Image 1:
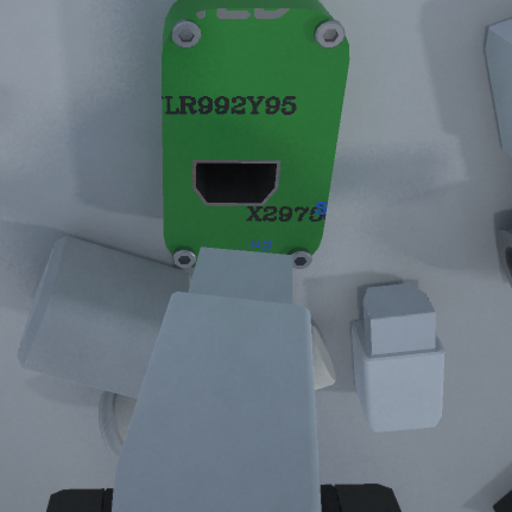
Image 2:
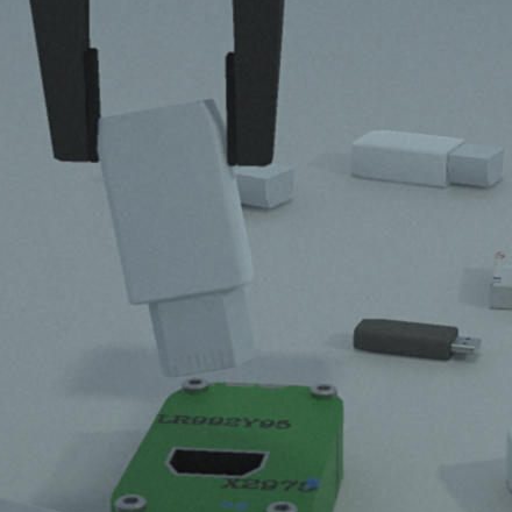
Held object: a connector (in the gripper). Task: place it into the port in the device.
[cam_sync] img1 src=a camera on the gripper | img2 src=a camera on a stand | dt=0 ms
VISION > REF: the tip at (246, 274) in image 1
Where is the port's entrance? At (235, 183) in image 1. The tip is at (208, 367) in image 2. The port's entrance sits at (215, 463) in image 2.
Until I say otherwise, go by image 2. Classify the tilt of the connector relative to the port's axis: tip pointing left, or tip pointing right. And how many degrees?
10 deg right
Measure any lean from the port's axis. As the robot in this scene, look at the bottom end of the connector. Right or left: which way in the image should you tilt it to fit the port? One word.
left
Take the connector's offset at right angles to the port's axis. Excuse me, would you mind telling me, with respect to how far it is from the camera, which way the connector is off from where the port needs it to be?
Too near the camera
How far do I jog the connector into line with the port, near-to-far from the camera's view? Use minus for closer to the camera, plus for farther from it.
+4.8 mm
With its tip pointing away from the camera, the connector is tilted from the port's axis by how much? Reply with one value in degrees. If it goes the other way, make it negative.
-13
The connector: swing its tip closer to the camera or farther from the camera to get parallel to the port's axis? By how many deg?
13 deg farther
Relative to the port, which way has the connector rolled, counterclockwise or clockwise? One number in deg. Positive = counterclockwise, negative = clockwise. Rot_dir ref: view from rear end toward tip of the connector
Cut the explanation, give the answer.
4
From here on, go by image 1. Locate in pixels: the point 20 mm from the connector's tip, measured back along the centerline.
(237, 347)
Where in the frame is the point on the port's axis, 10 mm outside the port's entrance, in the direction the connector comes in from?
(239, 210)
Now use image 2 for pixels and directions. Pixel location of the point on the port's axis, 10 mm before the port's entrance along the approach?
(214, 420)
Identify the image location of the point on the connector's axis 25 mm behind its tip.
(184, 249)
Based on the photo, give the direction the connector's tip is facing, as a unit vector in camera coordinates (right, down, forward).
[0.17, 0.98, 0.14]
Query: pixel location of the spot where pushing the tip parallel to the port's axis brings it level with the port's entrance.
(210, 472)
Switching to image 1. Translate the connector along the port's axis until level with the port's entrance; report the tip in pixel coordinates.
(234, 198)
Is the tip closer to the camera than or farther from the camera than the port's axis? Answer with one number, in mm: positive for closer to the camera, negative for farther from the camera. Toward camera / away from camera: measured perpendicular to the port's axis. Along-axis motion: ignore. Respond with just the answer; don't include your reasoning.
-4.8
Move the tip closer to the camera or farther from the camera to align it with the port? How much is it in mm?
4.8 mm closer
